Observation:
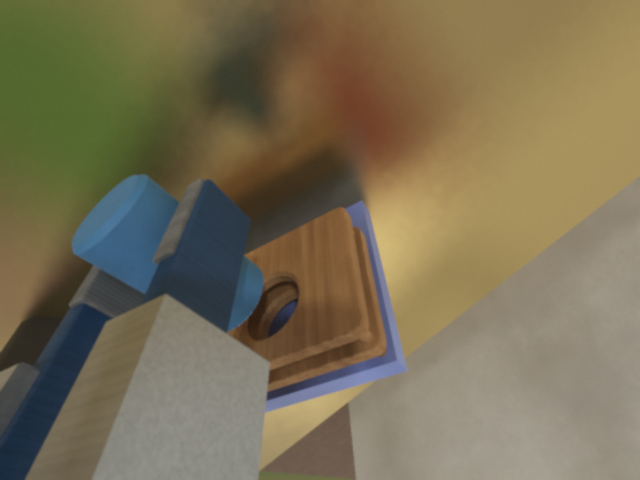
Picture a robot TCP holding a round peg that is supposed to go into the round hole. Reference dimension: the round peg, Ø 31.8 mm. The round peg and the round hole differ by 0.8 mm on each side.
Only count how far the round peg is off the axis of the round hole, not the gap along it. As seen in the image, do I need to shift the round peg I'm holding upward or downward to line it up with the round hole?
upward
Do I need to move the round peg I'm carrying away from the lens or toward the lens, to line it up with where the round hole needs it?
I need to move it away from the lens.
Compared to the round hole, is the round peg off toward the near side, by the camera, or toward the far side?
Toward the near side, 5.3 mm.
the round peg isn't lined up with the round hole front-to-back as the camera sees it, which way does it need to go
back, away from the camera
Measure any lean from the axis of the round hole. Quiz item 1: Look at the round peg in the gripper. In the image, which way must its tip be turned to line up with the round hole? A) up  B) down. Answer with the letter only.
B
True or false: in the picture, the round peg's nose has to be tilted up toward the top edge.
False
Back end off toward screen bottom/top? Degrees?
Toward screen bottom, 2°
